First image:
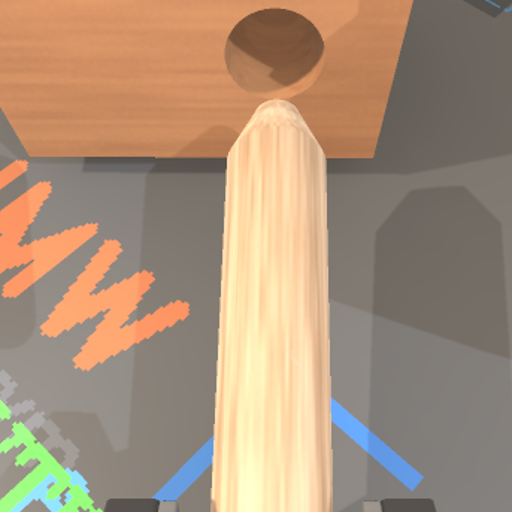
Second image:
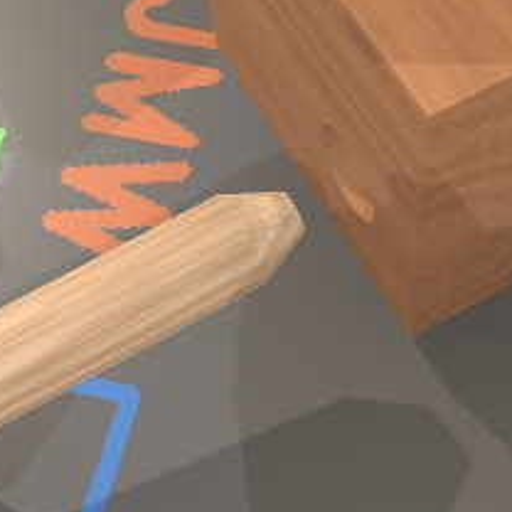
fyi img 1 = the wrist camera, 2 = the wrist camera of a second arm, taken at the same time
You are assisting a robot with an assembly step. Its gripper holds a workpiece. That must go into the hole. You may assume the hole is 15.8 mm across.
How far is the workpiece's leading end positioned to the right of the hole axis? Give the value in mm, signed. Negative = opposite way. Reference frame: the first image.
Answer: 0
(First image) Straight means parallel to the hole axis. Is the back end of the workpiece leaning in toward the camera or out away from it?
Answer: away
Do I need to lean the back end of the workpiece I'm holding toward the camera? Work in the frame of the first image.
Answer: Yes.
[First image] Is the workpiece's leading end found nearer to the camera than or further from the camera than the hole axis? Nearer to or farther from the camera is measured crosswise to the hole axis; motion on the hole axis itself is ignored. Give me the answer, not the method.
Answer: Further
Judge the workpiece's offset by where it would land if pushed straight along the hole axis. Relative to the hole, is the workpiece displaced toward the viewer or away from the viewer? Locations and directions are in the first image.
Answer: Away from the viewer
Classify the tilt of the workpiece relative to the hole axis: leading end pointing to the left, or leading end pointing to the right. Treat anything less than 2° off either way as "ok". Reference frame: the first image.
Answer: ok
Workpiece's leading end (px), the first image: (276, 116)
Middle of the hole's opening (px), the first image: (274, 57)
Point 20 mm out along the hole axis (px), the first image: (274, 158)
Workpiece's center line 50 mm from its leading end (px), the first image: (272, 438)
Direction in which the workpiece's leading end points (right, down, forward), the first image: [0.01, -0.95, 0.30]
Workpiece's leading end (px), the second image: (294, 211)
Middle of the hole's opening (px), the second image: (347, 173)
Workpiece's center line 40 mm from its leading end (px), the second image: (51, 340)
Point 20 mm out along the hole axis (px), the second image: (228, 232)
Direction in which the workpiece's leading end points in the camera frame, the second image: [0.87, -0.47, 0.15]
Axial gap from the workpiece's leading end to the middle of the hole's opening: 9 mm
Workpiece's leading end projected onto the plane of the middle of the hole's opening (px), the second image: (349, 184)
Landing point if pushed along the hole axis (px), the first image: (277, 71)
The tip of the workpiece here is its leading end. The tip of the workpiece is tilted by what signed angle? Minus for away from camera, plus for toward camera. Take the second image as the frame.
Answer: +3.8°
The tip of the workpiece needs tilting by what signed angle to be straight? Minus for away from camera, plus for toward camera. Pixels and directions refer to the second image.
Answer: -3.8°
